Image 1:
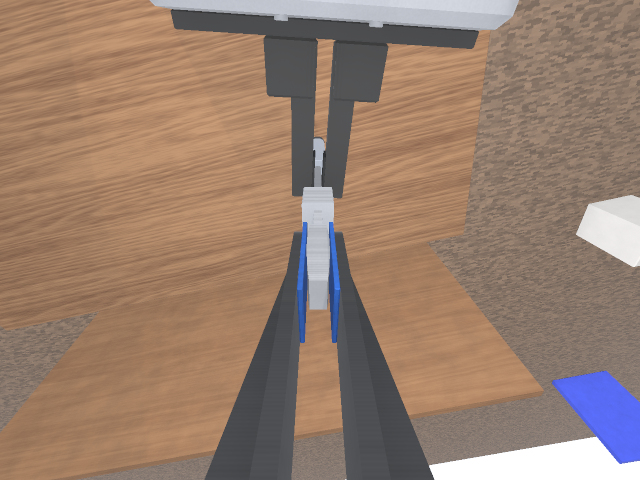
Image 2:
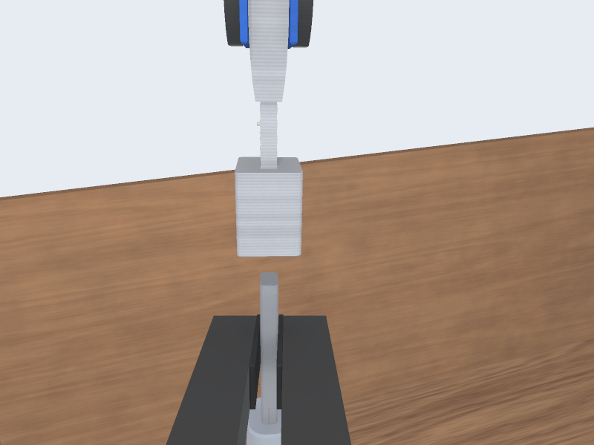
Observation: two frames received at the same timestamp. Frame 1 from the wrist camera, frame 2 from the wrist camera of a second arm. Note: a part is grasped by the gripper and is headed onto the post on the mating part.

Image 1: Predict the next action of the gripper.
It's lined up and straight, so guide it straight on.
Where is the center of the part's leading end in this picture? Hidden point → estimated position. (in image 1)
(317, 202)
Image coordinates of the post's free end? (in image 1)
(317, 195)
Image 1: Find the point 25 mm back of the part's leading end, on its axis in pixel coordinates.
(317, 226)
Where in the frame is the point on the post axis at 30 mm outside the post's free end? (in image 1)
(317, 221)
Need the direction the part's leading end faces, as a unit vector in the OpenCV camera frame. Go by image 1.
[0.00, -0.54, 0.84]
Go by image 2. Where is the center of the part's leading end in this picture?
(268, 242)
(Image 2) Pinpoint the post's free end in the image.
(268, 278)
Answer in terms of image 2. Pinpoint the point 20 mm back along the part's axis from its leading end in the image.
(268, 158)
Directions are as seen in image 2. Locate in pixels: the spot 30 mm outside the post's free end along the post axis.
(268, 155)
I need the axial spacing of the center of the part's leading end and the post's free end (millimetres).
9.3
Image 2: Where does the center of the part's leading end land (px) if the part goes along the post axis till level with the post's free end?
(268, 278)
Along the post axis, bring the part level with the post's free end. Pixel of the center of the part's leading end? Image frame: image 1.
(317, 195)
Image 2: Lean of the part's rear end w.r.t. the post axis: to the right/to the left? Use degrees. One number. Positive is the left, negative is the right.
0.0
